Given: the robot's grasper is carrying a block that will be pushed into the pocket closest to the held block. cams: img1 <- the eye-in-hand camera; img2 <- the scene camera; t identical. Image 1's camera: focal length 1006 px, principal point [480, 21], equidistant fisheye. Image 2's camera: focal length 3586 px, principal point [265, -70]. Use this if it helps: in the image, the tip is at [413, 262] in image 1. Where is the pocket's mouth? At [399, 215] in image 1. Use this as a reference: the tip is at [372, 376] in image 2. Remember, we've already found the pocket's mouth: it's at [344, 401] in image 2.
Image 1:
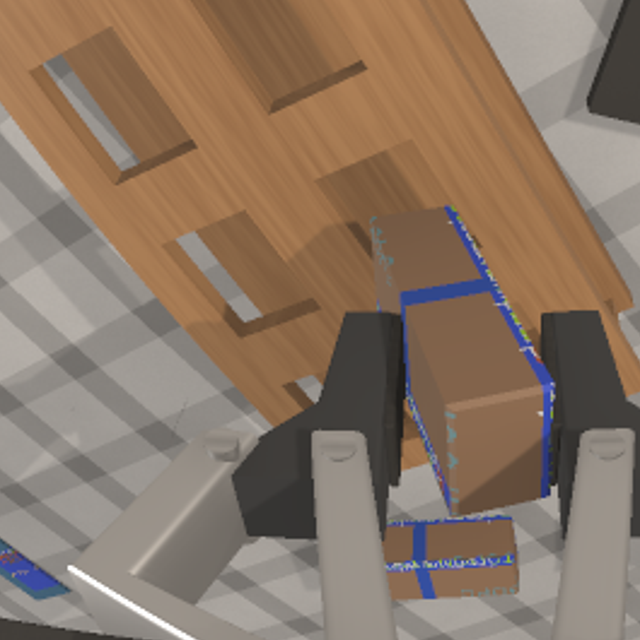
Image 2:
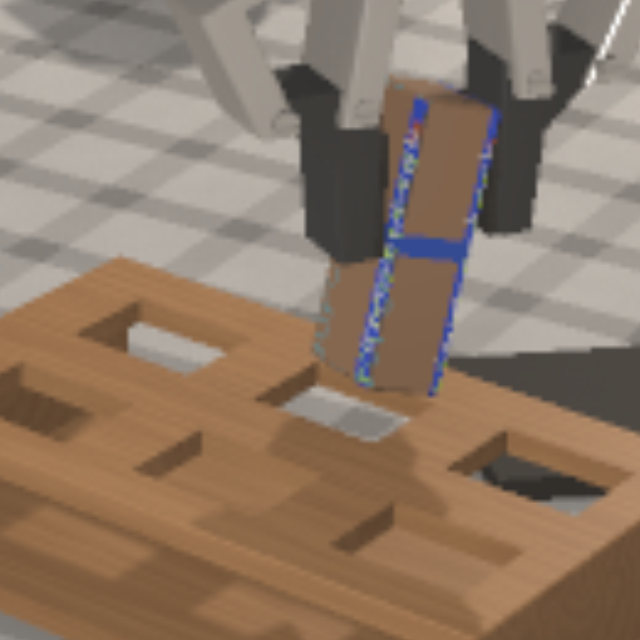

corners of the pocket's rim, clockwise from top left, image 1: [314, 180], [411, 138], [482, 247], [389, 283]
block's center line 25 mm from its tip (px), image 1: [450, 344]
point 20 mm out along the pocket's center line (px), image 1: [392, 289]
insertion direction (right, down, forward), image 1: [-0.01, -0.44, 0.90]
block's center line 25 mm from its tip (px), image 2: [403, 237]
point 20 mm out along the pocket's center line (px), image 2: [348, 297]
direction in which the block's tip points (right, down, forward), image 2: [-0.21, 0.97, 0.10]
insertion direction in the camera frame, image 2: [-0.02, 0.94, 0.33]
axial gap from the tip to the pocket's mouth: 7 mm
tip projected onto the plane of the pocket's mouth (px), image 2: [371, 411]
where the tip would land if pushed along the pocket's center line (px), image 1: [415, 238]
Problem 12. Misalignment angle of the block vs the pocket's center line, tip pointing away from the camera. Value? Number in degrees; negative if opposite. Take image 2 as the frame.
-14
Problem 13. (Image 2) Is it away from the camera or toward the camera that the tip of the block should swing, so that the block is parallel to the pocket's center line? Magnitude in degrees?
14° away
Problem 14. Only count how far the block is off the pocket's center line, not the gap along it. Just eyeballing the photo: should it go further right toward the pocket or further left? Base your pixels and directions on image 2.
It should go further left.
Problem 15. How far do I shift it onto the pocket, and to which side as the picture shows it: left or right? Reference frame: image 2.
5 mm to the left
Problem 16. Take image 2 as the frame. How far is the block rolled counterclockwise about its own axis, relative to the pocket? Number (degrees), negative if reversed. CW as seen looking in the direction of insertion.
-27
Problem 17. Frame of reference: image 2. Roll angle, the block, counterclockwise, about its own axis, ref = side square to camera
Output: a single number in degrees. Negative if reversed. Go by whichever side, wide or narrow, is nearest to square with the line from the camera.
32
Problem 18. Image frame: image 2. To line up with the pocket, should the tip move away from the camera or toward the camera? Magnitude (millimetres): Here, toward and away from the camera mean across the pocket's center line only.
3 mm away
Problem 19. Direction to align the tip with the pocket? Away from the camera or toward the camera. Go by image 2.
away
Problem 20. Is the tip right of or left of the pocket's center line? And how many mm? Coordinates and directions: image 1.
3 mm right
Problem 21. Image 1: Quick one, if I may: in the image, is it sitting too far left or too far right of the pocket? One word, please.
right
